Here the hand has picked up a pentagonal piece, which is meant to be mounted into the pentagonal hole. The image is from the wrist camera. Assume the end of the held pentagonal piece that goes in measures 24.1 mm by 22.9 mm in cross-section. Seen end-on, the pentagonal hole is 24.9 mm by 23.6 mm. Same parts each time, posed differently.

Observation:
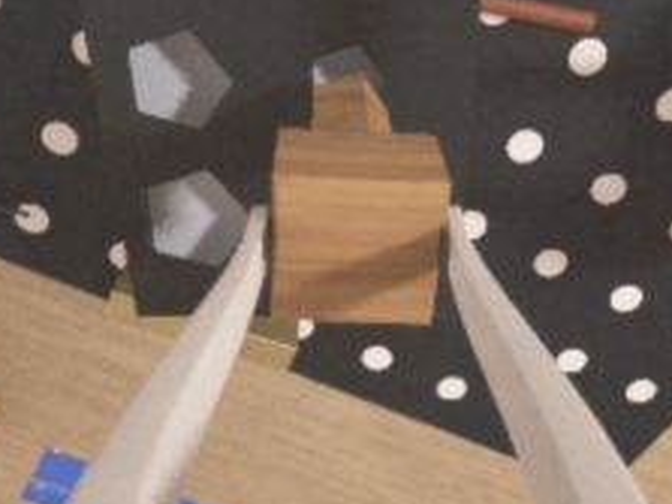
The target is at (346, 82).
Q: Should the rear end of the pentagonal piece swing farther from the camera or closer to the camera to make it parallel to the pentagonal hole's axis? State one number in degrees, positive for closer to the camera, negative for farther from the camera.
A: 0

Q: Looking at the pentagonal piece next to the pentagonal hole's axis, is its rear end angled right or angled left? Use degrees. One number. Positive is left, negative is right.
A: -2

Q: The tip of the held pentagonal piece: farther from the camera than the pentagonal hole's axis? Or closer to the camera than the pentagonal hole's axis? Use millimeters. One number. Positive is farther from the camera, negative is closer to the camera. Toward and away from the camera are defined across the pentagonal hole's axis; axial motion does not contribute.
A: 2.7
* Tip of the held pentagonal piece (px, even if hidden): (346, 108)

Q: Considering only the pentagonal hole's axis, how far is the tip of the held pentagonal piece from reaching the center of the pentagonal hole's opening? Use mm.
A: Hard to tell from this far: roughly 0 to 20 mm. A closer look would settle it.

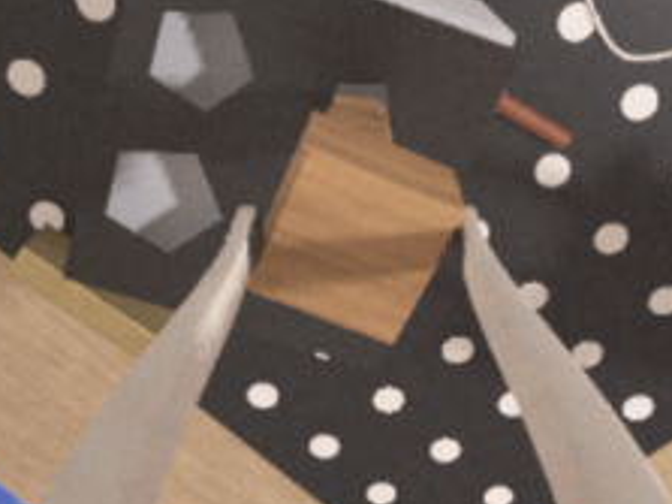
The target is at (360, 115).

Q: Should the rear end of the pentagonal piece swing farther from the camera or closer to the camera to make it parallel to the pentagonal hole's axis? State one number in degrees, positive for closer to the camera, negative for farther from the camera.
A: 0

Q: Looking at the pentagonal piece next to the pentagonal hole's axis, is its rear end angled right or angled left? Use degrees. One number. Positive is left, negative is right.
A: 1

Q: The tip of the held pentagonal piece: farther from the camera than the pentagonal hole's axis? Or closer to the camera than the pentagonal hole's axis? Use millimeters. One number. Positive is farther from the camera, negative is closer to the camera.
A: -1.2
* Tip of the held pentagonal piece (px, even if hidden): (356, 127)

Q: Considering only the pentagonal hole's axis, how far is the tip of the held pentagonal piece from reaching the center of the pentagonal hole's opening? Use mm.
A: Hard to tell from this far: roughly 0 to 21 mm. A closer look would settle it.

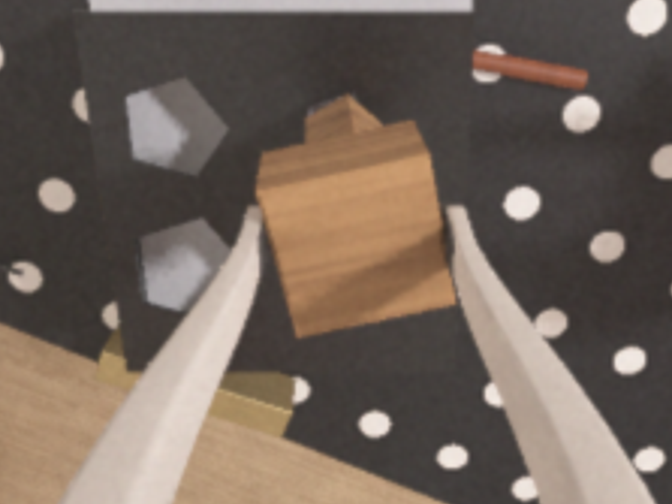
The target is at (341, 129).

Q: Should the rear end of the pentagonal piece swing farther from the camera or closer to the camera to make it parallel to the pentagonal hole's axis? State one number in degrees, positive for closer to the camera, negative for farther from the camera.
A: 0

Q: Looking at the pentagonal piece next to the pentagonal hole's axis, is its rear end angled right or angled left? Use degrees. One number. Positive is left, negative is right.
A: -3

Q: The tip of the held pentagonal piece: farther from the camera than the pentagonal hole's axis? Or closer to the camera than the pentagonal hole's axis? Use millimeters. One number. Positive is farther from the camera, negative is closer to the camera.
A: -2.4
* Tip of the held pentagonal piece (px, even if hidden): (342, 132)

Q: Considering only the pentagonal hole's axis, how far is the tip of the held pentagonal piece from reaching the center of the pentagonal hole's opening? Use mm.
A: Hard to tell from this far: roughly 0 to 15 mm. A closer look would settle it.

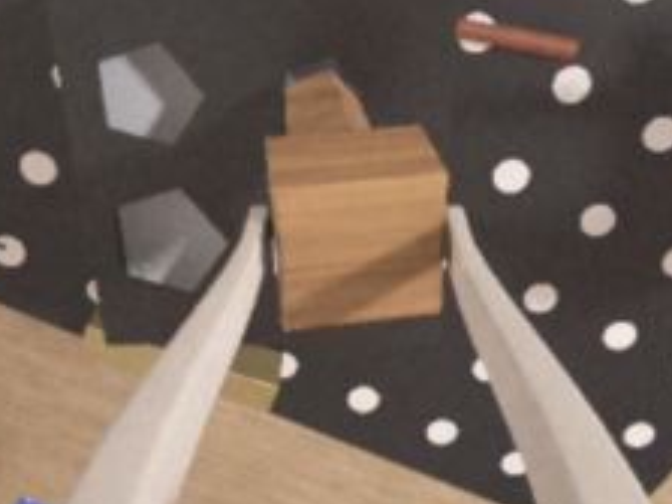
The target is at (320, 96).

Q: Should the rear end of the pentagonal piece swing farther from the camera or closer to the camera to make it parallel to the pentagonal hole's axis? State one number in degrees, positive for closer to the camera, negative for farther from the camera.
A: 4

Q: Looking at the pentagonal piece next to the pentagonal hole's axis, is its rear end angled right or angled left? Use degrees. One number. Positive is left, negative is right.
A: -10

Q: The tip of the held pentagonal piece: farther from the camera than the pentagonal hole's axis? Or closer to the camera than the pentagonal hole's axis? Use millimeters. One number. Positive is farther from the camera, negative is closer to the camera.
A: 0.0
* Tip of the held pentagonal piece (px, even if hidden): (318, 105)

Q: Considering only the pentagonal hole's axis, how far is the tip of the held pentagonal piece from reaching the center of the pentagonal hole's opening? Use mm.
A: Hard to tell from this far: roughly 0 to 14 mm. A closer look would settle it.

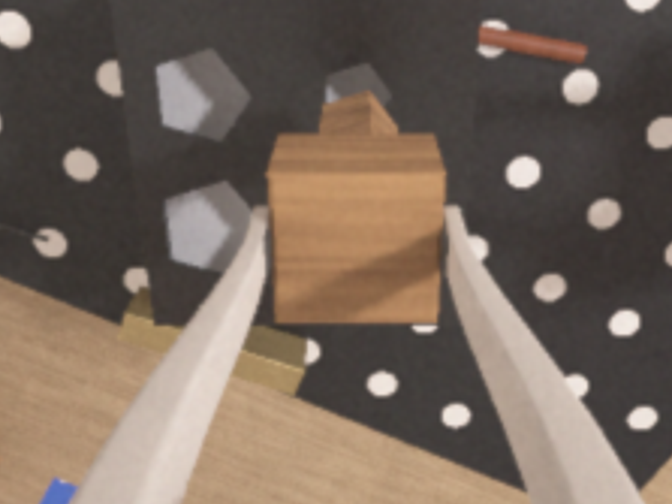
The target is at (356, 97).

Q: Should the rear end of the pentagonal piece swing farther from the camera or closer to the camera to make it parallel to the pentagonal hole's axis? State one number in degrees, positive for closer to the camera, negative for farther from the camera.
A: 0

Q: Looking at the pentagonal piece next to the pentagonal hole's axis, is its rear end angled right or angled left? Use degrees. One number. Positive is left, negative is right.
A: 0

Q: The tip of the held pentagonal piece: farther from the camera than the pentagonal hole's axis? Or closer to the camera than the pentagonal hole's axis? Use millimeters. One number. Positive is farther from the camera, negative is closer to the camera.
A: 0.0
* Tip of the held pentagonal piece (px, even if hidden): (356, 126)

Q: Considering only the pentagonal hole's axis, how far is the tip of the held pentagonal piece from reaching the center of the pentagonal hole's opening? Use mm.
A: Hard to tell from this far: roughly 10 to 37 mm. A closer look would settle it.

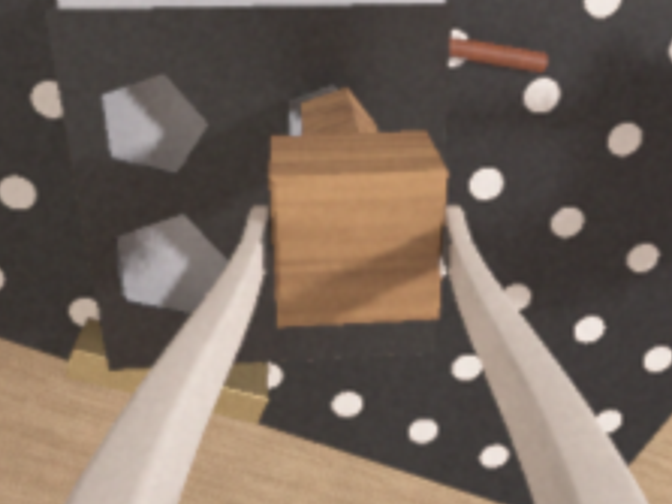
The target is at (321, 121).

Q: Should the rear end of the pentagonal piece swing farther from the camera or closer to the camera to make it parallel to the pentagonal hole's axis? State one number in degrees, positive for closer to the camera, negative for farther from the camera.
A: 0

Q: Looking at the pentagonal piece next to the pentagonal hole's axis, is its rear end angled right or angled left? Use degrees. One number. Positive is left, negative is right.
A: 0

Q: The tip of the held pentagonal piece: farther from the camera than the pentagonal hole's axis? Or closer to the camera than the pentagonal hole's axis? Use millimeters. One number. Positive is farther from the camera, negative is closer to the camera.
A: -3.3
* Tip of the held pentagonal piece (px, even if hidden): (334, 124)

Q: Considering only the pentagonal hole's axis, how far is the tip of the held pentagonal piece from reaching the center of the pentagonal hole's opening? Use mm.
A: Hard to tell from this far: roughly 0 to 18 mm. A closer look would settle it.

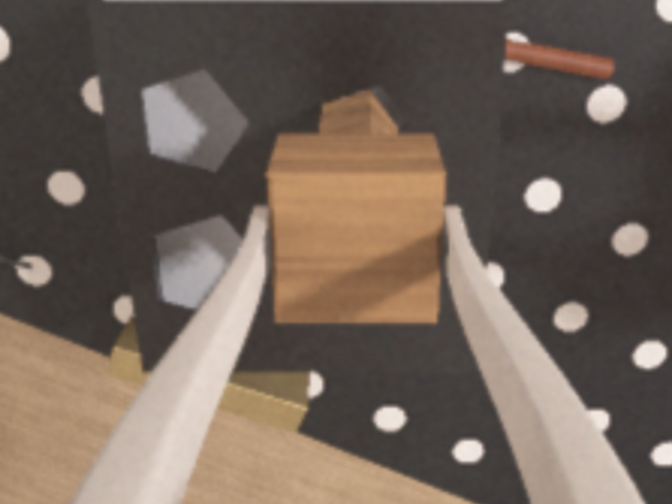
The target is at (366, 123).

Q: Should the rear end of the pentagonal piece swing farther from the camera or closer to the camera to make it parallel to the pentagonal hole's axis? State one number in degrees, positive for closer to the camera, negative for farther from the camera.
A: 0

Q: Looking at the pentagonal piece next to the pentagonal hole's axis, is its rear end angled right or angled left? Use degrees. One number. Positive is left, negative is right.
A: 0

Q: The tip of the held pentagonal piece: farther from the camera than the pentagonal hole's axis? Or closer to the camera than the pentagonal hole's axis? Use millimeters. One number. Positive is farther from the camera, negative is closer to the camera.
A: 0.1
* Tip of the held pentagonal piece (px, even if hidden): (356, 126)

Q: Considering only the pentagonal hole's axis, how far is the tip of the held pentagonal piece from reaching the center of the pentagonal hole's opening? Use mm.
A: Hard to tell from this far: roughly 0 to 6 mm. A closer look would settle it.

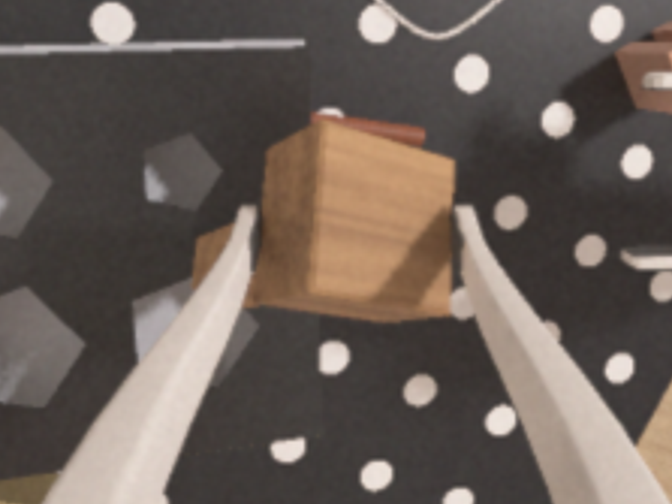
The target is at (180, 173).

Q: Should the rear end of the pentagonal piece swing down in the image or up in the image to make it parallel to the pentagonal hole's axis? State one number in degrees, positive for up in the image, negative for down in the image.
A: -22

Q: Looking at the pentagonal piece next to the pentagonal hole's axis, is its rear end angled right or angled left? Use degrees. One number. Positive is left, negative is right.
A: -23

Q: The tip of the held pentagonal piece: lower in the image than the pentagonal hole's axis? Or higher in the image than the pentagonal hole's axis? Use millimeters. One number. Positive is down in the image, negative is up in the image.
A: 26.9
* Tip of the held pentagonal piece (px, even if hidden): (225, 268)

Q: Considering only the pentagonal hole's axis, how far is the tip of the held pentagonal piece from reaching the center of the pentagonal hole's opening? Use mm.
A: Hard to tell when looking along the axis: roughly 0 to 20 mm. A look from the side would settle it.
